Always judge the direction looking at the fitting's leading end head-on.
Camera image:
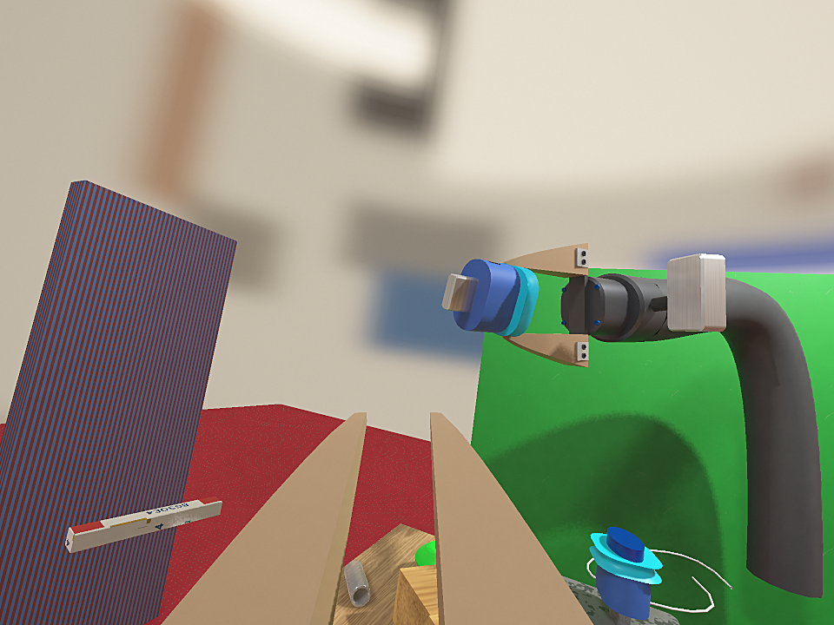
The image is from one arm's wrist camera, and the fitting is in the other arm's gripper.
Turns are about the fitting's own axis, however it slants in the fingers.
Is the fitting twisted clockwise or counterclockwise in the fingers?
Clockwise
